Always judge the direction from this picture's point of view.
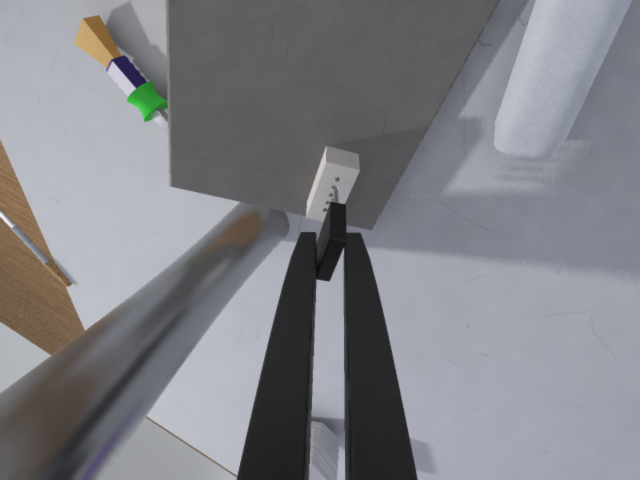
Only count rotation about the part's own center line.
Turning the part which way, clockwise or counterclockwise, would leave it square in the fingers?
counterclockwise
